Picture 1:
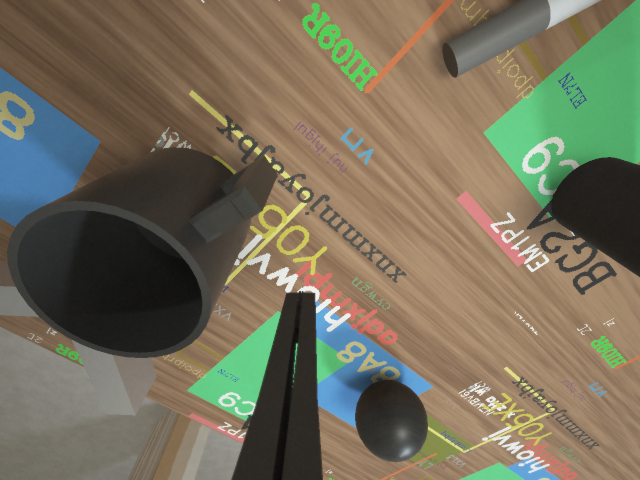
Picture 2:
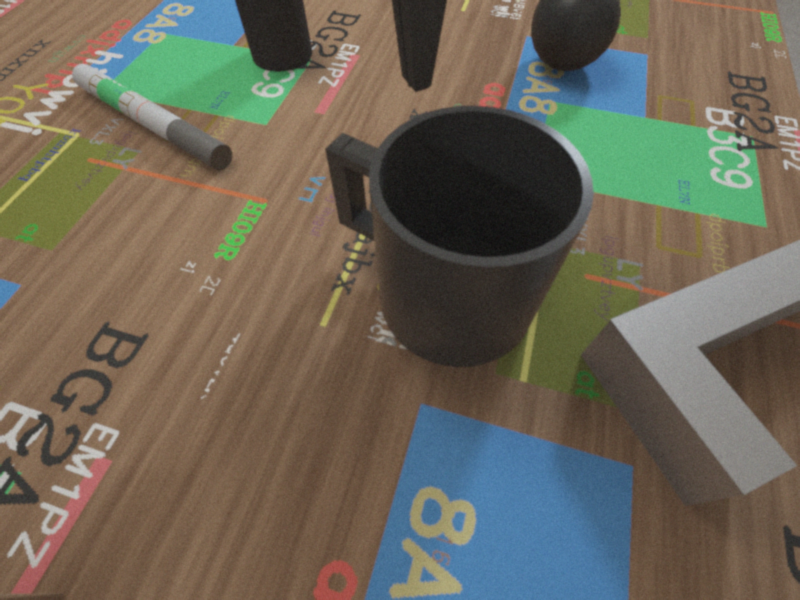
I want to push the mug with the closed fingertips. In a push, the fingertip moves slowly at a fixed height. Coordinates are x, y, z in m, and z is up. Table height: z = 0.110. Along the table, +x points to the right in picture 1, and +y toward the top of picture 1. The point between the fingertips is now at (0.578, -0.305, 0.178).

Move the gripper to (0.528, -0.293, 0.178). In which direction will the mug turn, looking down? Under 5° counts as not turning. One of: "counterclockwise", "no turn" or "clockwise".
no turn
